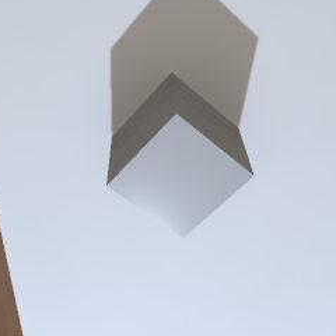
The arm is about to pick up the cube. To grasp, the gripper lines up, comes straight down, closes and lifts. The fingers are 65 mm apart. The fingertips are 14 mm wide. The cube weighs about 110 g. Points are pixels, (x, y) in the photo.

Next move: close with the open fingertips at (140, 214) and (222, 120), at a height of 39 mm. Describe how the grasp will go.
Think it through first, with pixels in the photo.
Way in: clear.
The fingers overlap it by 10 mm from their tips.
Width at the pads: 49 mm
Once gripped, the pads press on it about 5° from head-on.
Weight: about 110 g
Center of mass: (177, 155), 1 mm horizontally from the middle of where it's gripped
The pads can hold that.
Answer: It's held firmly, and lifts cleanly.
